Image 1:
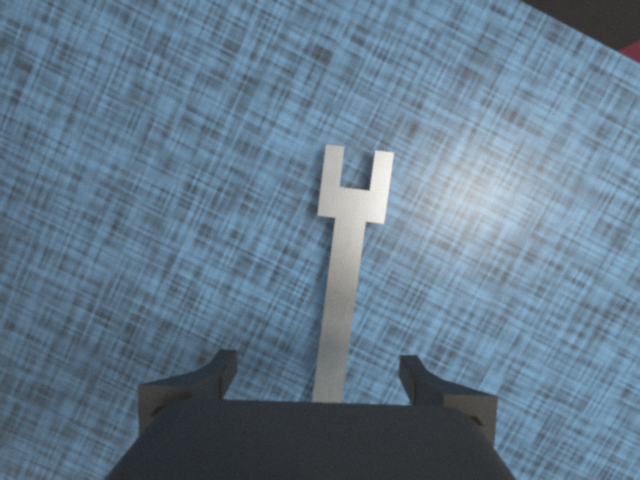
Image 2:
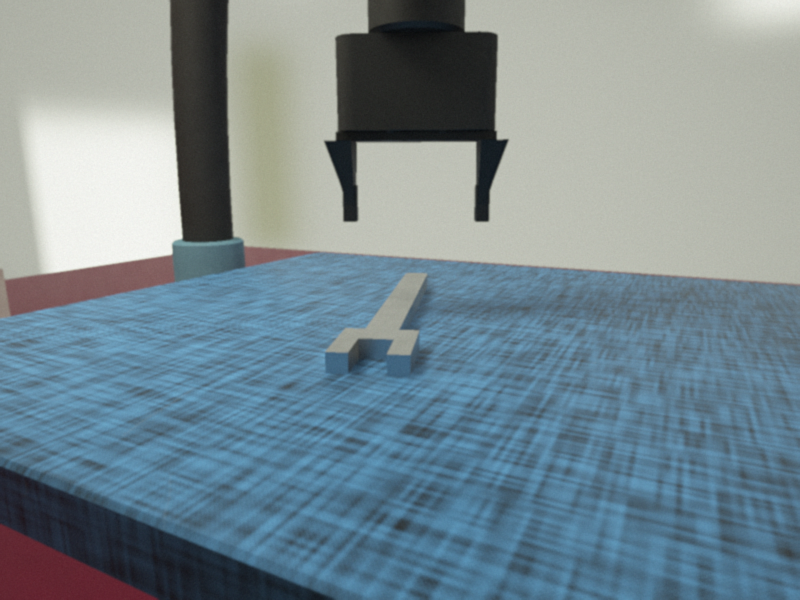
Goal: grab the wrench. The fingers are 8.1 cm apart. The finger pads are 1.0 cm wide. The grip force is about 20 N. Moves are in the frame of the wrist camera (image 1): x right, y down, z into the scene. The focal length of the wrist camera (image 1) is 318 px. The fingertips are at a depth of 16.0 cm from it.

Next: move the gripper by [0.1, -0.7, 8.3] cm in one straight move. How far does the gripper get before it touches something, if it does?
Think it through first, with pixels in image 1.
Path of the gripper's tip: [318, 363] to [319, 312]
Height above the table: 7.0 cm to -1.4 cm
After 7.0 cm, a finger hits the table at [261, 308].
Answer: About 7.0 cm

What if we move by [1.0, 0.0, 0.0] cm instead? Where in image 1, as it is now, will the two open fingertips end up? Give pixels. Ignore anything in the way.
[257, 361] and [418, 366]

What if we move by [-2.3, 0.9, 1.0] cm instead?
[199, 371] and [350, 375]

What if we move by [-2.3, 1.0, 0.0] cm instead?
[192, 381] and [353, 386]

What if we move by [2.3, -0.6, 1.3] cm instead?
[285, 341] and [434, 345]
